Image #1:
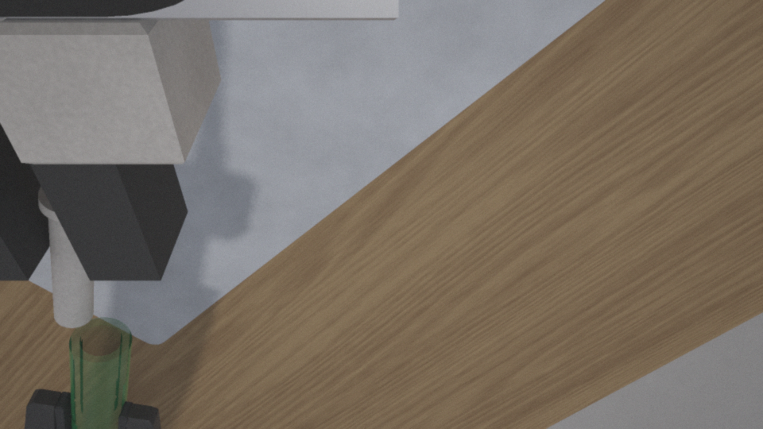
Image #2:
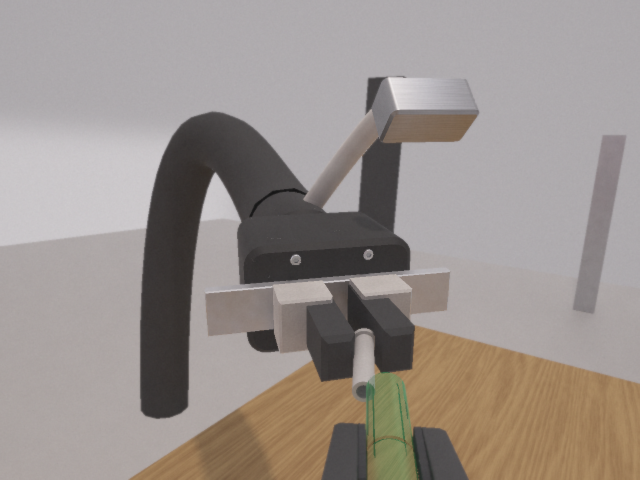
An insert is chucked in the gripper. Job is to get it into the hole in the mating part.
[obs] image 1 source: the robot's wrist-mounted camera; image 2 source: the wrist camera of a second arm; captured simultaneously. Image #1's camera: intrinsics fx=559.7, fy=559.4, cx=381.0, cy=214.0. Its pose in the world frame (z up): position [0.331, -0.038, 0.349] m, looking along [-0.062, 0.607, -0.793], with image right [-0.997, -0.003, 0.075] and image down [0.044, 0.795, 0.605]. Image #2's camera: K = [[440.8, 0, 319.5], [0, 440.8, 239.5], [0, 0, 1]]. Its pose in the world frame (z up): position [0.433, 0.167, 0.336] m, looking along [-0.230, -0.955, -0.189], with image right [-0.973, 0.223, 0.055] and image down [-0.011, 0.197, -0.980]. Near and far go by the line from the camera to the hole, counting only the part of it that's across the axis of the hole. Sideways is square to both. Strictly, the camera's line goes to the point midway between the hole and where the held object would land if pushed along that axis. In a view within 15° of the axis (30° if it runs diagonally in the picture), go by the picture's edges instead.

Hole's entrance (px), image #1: (101, 339)
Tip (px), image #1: (74, 313)
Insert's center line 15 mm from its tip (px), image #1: (73, 265)
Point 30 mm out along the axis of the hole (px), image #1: (104, 240)
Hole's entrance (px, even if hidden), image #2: (385, 388)
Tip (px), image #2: (363, 391)
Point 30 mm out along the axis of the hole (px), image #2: (382, 340)
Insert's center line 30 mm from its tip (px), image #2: (364, 344)
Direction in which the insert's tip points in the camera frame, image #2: [-0.10, 0.26, -0.96]
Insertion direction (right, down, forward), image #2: [-0.10, 0.26, -0.96]
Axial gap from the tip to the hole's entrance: 3 mm
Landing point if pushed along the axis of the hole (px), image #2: (363, 396)
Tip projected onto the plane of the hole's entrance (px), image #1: (74, 320)
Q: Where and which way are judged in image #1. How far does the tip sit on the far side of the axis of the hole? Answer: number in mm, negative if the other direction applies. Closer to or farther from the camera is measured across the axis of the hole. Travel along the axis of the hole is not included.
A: 5
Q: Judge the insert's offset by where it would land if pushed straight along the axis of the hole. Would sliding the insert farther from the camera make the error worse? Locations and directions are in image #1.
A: Yes
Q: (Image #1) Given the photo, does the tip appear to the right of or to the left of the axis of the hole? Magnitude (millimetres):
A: Left, 5 mm
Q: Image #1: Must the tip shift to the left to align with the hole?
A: No
